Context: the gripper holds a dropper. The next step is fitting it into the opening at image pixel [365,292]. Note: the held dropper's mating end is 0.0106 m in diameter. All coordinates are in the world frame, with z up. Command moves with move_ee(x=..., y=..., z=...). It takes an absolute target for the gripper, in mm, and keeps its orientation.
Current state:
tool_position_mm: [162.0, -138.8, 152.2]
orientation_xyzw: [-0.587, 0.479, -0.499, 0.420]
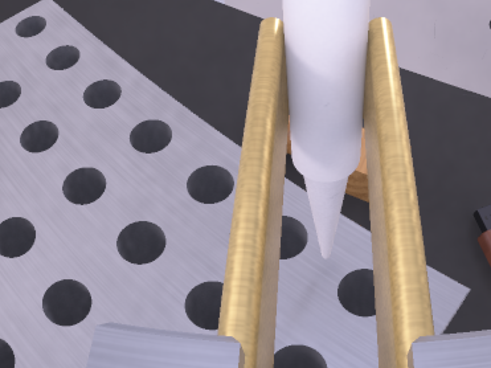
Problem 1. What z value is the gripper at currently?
152.2 mm
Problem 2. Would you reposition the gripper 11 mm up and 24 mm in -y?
move_ee(x=162.0, y=-162.8, z=163.2)
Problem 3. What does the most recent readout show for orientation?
[-0.587, 0.479, -0.499, 0.420]
